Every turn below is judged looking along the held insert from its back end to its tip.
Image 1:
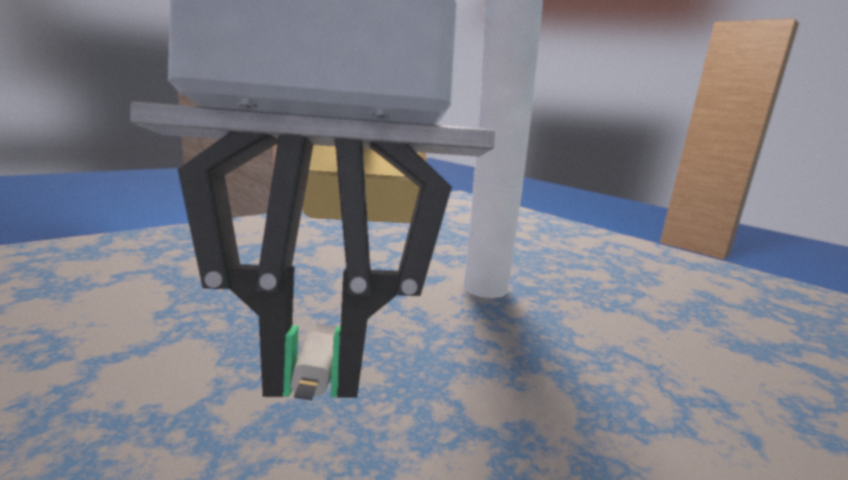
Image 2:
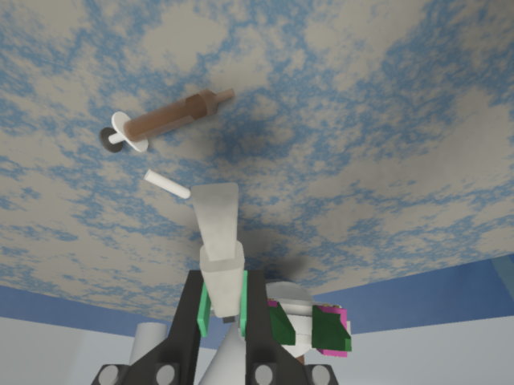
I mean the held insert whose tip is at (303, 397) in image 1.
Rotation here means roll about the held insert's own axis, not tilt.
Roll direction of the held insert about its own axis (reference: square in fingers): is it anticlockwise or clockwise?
Anticlockwise
